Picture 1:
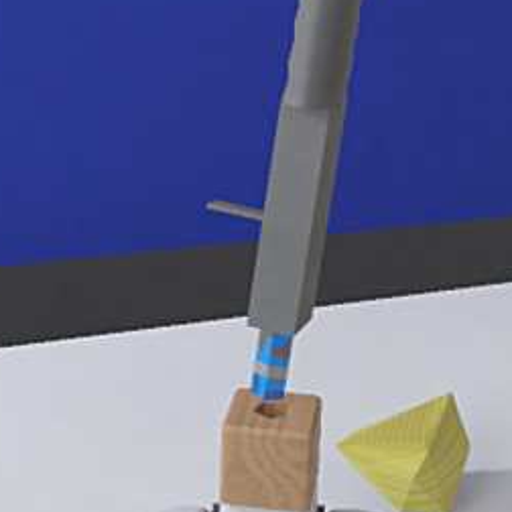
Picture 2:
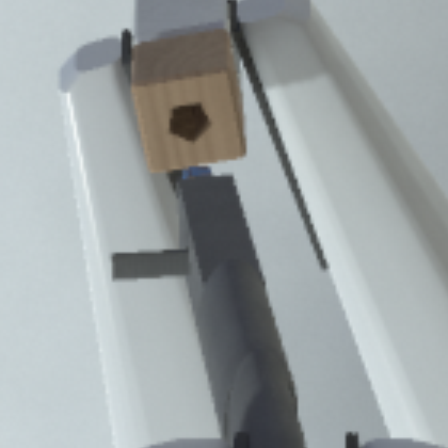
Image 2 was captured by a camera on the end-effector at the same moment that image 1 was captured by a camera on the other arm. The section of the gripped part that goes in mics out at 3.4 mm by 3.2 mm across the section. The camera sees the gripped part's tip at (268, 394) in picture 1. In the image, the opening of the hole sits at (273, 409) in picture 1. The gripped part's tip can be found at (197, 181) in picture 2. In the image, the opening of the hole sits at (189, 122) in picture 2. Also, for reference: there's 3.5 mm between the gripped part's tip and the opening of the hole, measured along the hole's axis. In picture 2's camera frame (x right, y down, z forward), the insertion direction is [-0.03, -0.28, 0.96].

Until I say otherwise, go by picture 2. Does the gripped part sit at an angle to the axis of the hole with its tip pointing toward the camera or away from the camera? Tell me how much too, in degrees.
away, 7.1°
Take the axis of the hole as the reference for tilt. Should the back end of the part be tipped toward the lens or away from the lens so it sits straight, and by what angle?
Away from the lens, 7.1°
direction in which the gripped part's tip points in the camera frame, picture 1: [-0.15, 0.98, 0.10]
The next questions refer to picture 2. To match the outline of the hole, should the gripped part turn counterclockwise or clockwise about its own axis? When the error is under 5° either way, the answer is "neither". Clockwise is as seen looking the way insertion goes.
counterclockwise
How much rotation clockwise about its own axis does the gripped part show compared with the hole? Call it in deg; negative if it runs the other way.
+9.2
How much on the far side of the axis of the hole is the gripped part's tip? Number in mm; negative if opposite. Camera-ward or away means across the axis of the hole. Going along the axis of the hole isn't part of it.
+4.0
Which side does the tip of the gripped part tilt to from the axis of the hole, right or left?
left
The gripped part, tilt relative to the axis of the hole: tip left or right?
left
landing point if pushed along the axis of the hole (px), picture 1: (267, 428)
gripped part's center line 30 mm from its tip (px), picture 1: (316, 87)
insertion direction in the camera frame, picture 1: [-0.03, 0.98, 0.19]
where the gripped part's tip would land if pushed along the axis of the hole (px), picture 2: (197, 162)
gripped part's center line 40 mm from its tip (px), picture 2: (252, 392)
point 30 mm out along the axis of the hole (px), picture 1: (283, 115)
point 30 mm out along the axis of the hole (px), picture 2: (193, 306)
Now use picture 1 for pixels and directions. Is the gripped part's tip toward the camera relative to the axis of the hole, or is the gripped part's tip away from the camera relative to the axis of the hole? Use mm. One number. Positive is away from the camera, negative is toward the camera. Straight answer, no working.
-4.0
